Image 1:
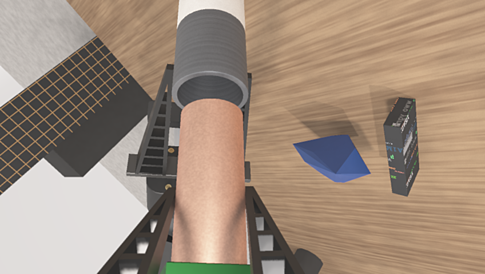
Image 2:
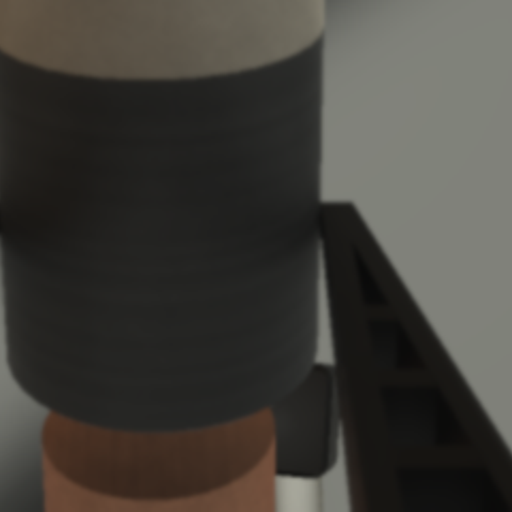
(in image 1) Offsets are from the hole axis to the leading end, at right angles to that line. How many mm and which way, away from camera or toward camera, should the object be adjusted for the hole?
1.2 mm away from the camera.
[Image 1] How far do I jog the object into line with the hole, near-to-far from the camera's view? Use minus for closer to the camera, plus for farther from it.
+1.2 mm
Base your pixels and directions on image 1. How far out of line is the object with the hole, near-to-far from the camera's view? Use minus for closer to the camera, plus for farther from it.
-1.2 mm
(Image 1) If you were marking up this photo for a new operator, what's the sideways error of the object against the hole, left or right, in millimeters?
Right, 1.0 mm
